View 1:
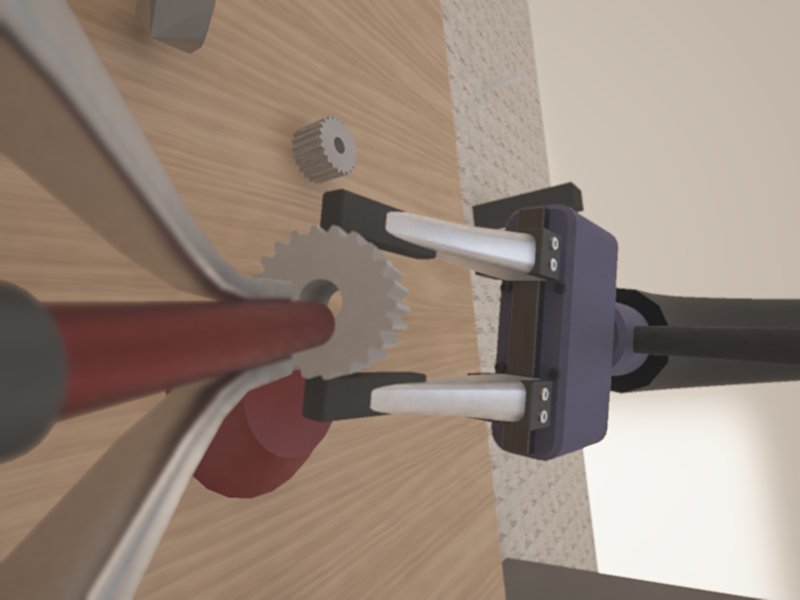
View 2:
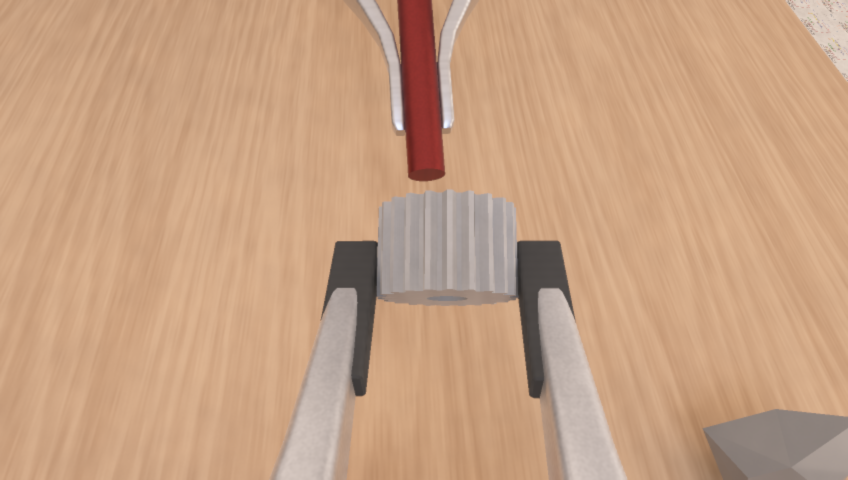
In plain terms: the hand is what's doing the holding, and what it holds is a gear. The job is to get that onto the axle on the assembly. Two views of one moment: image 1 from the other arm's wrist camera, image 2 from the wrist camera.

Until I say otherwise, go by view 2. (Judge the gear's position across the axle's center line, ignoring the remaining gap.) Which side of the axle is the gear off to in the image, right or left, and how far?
Right, 4 mm

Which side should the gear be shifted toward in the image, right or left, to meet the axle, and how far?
Left, 4 mm

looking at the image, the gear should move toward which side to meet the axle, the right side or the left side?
the left side

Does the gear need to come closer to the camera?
Yes.

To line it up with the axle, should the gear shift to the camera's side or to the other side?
the camera's side

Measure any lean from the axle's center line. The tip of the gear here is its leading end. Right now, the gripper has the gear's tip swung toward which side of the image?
Right
